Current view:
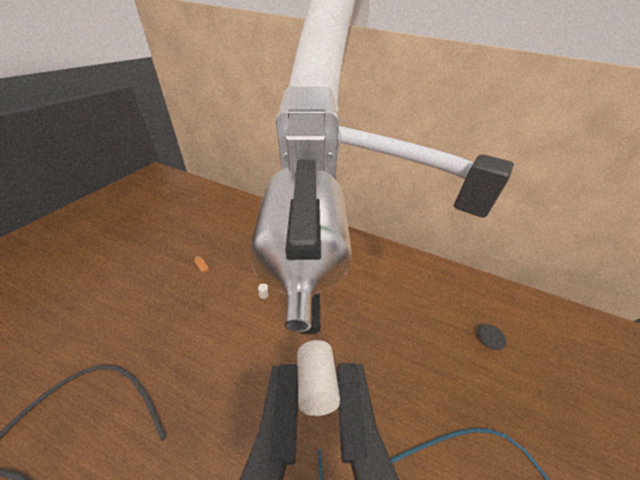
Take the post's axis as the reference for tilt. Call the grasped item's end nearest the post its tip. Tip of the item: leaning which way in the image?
Left
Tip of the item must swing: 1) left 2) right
2
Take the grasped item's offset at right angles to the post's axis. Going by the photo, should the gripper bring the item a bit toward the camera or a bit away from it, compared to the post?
A bit toward the camera, 19.1 mm.
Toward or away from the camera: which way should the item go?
Toward the camera
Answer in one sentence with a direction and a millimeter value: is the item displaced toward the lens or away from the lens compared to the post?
It is displaced 19.1 mm away from the lens.
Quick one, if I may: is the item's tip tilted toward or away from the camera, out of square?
Away
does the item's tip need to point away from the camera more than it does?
no
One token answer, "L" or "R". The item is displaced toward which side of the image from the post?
R
